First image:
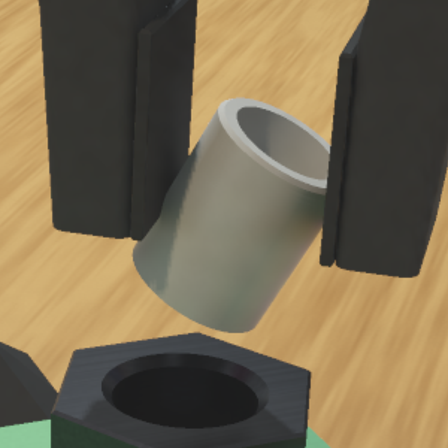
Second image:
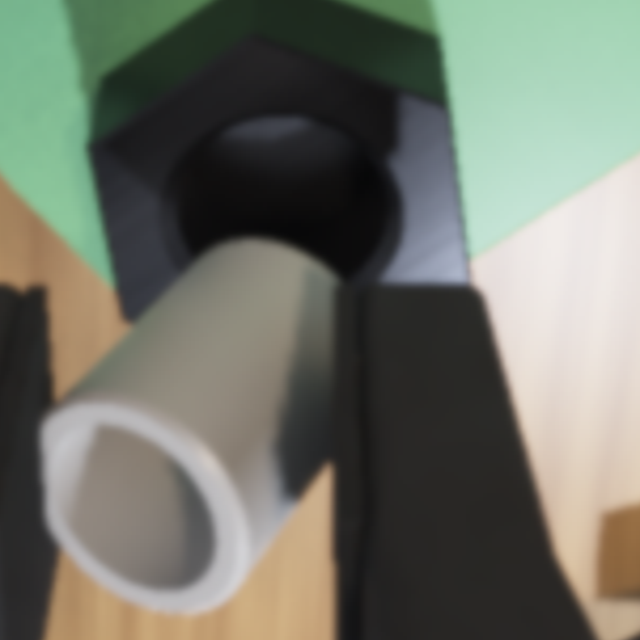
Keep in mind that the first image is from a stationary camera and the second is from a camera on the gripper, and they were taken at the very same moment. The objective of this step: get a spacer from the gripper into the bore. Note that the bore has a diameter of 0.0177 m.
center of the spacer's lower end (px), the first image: (196, 284)
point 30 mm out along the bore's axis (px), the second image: (274, 469)
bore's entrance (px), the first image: (185, 389)
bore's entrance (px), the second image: (282, 219)
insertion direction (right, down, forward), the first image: [-0.06, 0.87, 0.49]
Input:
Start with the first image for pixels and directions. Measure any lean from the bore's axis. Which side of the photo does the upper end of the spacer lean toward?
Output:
The right.
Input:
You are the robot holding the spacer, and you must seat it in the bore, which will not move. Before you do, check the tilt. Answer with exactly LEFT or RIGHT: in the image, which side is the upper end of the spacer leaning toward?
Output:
RIGHT
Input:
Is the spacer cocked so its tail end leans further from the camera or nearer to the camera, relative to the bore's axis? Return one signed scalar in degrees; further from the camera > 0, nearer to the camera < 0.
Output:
-7
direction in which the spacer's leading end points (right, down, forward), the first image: [-0.49, 0.70, 0.52]
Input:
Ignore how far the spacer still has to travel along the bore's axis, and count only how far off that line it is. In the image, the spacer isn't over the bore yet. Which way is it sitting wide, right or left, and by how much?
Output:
Right, 1 mm
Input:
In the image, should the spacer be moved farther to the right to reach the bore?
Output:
No
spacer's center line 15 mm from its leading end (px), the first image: (261, 183)
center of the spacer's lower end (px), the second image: (278, 340)
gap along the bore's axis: 12 mm
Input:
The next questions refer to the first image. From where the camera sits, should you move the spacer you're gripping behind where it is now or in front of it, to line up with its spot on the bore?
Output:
In front
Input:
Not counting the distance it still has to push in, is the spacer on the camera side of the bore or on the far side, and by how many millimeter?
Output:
On the far side, 3 mm.
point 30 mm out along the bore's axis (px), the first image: (199, 147)
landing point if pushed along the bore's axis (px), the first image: (191, 379)
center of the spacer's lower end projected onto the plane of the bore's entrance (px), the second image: (281, 247)
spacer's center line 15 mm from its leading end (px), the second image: (177, 457)
